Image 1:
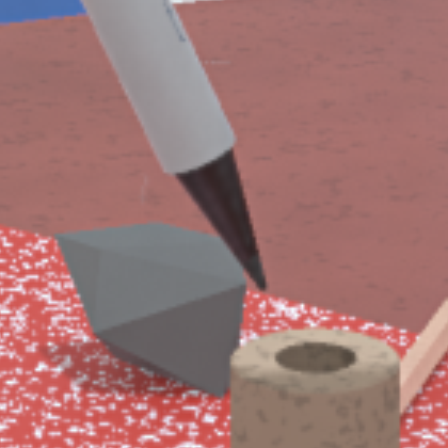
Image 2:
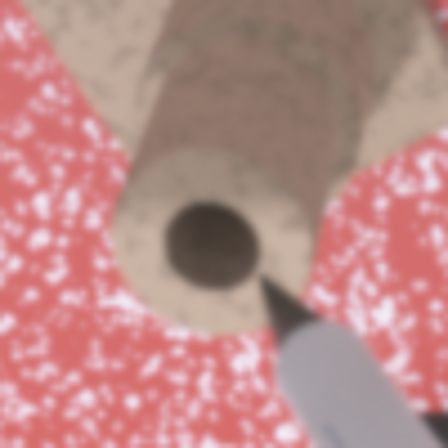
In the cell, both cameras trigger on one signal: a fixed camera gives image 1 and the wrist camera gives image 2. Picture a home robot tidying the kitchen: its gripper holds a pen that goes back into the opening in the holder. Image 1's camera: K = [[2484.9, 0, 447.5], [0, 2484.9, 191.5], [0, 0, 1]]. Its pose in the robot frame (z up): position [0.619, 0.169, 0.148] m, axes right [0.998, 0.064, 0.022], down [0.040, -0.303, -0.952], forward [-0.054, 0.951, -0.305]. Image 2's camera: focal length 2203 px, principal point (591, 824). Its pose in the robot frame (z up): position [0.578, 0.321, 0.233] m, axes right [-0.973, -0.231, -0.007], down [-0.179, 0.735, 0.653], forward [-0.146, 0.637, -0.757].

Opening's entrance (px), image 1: (315, 357)
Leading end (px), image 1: (264, 289)
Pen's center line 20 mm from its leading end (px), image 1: (185, 123)
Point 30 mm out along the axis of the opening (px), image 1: (317, 88)
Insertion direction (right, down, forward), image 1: [-0.02, 0.95, 0.30]
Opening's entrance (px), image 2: (212, 247)
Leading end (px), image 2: (262, 278)
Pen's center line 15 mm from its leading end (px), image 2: (316, 358)
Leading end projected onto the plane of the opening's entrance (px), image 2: (273, 233)
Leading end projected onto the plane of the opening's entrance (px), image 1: (264, 364)
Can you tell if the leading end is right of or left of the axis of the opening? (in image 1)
Left
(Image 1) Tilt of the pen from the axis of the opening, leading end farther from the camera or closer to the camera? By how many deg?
2° farther
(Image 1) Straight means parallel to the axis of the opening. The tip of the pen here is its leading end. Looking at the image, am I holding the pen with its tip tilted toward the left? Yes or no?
No
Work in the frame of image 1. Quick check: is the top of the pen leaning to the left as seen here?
Yes.
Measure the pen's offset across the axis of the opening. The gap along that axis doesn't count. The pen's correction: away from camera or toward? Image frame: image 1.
Away from the camera.
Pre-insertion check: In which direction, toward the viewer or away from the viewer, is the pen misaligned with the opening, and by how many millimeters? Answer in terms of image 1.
Toward the viewer, 2 mm
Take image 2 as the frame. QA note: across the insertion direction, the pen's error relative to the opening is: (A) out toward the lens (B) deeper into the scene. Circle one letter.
A
